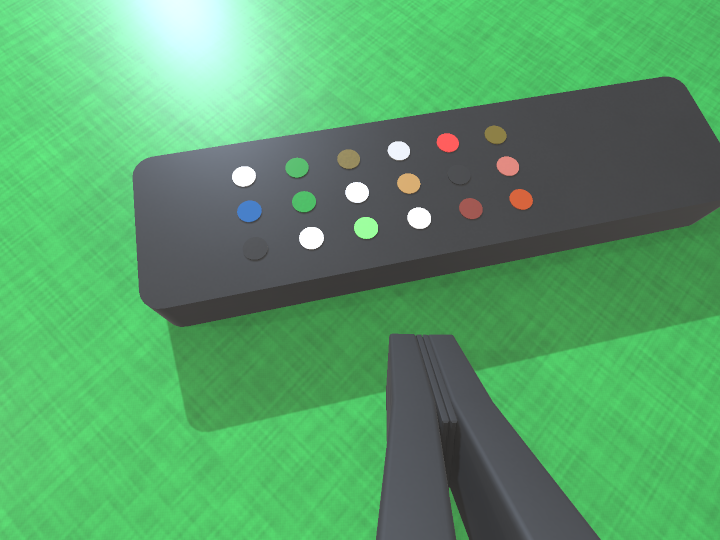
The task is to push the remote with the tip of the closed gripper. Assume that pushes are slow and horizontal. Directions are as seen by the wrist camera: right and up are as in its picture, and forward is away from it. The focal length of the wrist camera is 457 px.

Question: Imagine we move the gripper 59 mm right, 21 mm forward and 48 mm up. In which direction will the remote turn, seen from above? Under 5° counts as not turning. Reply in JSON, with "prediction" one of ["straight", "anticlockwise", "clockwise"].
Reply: {"prediction": "anticlockwise"}
